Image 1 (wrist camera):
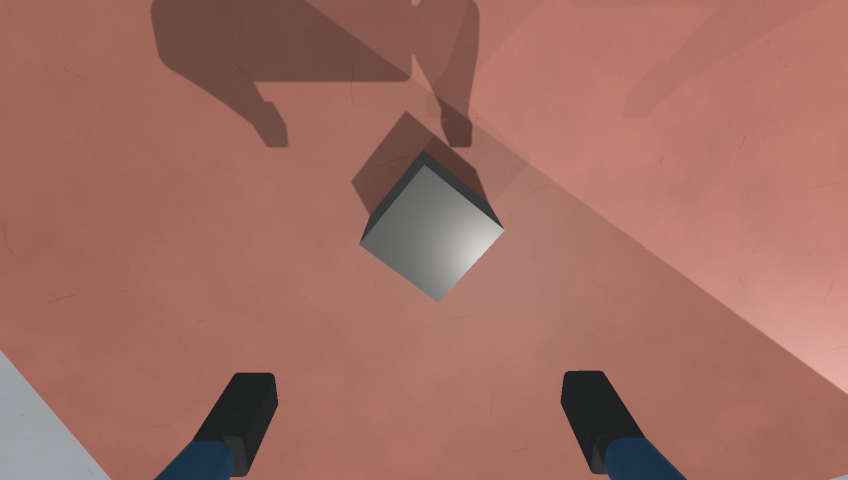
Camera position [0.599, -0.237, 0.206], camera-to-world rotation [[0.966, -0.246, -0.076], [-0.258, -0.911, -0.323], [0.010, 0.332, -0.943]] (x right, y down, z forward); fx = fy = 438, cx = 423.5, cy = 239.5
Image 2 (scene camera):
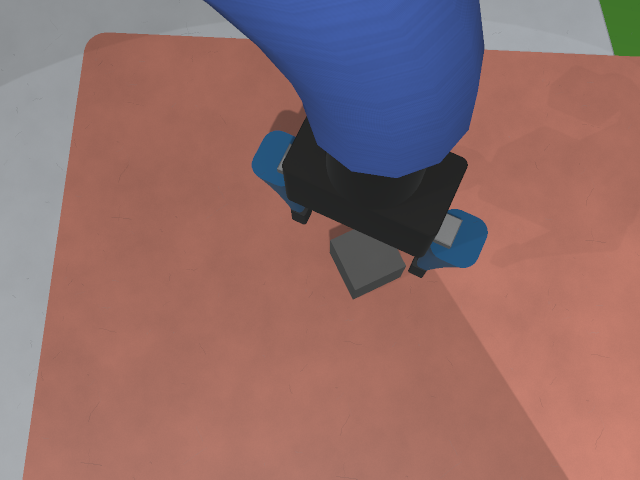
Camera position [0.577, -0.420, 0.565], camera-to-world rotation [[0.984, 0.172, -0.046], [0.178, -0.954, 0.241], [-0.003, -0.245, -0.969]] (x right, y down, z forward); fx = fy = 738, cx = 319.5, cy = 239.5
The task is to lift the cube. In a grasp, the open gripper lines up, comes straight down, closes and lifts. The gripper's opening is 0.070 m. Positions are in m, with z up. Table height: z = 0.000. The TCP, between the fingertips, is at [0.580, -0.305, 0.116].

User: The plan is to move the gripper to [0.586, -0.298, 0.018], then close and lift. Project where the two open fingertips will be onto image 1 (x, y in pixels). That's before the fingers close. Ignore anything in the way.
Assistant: [350, 230] and [505, 230]

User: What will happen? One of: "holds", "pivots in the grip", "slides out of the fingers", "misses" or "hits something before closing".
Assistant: holds
